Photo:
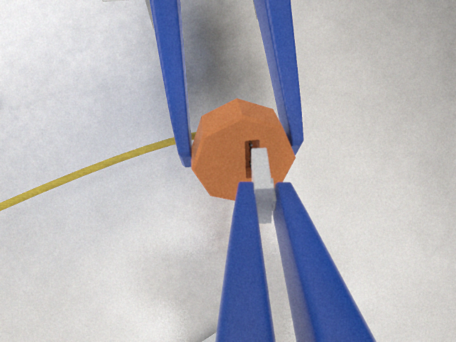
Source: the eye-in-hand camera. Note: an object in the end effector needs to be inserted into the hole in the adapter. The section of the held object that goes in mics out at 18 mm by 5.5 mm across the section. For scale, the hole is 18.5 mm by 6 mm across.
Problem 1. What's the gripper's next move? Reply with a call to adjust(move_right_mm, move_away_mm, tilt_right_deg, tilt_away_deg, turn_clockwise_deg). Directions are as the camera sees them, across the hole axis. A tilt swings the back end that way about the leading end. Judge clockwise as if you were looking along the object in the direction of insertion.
adjust(-1.7, 2.6, 8, -9, 1)
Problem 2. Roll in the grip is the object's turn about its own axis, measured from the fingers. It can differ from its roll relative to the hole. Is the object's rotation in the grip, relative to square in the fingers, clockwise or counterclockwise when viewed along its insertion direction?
Counterclockwise
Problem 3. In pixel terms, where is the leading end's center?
[258, 165]
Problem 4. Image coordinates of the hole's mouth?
[252, 159]
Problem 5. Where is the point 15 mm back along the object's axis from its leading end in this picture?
[262, 195]
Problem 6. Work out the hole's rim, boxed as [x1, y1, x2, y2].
[244, 139, 259, 178]
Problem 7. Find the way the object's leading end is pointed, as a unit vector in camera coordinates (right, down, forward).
[-0.01, -0.72, 0.69]
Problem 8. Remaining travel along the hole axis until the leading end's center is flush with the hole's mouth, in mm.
8 mm
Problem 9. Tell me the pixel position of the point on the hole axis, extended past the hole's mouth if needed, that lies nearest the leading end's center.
[256, 171]
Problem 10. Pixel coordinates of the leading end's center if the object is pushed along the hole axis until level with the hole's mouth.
[254, 153]
